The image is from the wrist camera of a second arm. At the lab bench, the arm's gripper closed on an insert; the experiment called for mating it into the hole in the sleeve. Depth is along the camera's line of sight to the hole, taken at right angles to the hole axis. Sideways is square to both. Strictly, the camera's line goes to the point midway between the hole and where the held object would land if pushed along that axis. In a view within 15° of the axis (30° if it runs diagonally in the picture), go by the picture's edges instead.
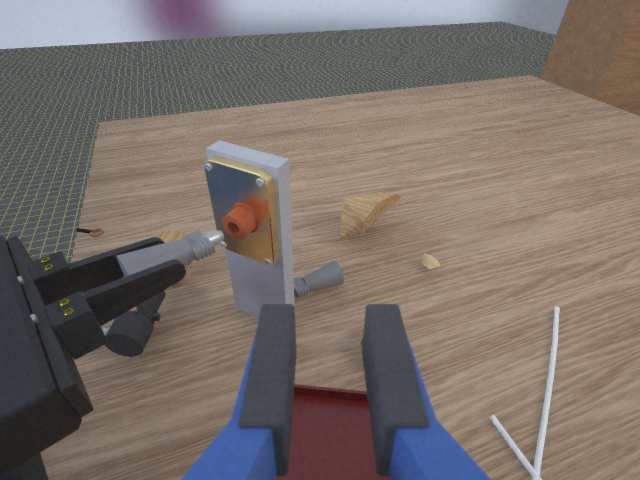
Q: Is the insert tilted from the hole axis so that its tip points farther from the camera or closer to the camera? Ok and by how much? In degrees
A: Closer, 15°

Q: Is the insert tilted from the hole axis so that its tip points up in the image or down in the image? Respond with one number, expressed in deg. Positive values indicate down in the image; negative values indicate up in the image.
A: +16
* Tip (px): (221, 234)
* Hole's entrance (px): (233, 228)
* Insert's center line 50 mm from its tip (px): (150, 266)
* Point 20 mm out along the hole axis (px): (215, 244)
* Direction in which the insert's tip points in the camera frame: [0.75, -0.40, 0.52]
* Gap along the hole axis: 11.3 mm
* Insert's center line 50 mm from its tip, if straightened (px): (168, 280)
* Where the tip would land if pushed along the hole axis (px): (232, 225)
